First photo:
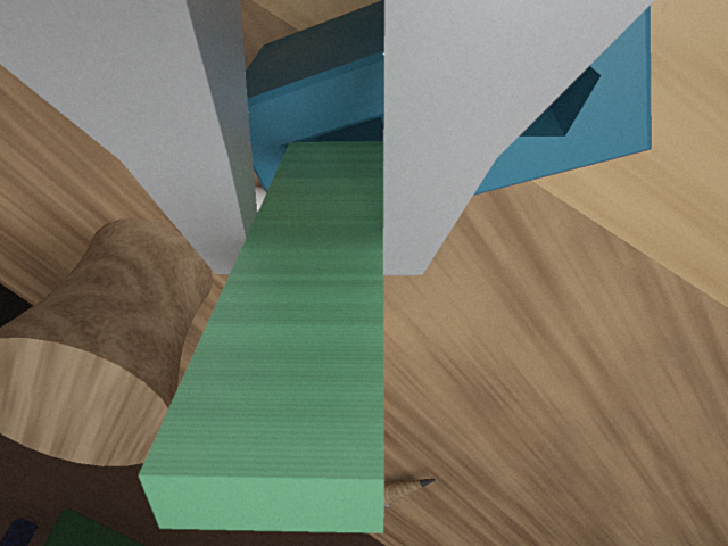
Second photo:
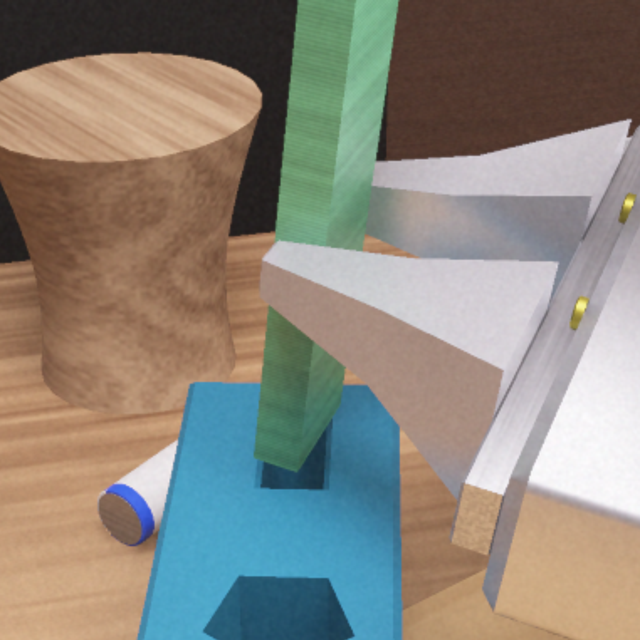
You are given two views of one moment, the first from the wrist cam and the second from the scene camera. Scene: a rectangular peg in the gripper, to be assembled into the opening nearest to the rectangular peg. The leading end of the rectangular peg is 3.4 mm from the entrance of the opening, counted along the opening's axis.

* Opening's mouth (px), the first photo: (339, 154)
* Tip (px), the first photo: (337, 158)
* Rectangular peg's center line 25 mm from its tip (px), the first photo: (327, 204)
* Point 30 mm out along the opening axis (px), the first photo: (324, 224)
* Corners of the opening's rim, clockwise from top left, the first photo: (283, 148), (380, 118), (395, 159), (302, 186)
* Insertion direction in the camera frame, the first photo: [0.07, -0.65, 0.76]
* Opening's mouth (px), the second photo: (295, 446)
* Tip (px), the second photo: (298, 430)
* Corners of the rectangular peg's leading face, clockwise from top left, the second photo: (298, 392), (340, 404), (297, 472), (253, 458)
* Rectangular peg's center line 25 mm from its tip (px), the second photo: (311, 316)
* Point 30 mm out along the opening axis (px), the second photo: (293, 302)
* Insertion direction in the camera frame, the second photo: [0.03, 0.81, 0.58]
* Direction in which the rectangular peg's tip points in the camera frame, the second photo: [-0.07, 0.76, 0.65]
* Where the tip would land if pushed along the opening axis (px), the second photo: (298, 446)
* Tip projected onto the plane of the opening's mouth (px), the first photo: (338, 152)

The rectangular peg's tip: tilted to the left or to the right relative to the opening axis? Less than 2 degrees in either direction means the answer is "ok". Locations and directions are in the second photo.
Left

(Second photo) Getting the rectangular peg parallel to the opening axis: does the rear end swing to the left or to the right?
Left

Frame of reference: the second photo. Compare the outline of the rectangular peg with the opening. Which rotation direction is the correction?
Counterclockwise

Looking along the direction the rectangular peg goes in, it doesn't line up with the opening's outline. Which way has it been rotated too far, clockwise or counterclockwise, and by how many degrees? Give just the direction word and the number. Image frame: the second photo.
clockwise 18

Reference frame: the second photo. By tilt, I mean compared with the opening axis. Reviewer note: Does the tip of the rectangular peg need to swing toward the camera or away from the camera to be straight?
The tip needs to swing 5° toward the camera.

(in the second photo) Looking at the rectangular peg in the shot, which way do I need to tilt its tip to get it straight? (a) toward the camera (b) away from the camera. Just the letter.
a

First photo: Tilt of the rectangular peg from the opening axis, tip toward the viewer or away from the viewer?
Away

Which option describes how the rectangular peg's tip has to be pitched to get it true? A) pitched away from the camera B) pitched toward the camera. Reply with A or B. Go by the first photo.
B
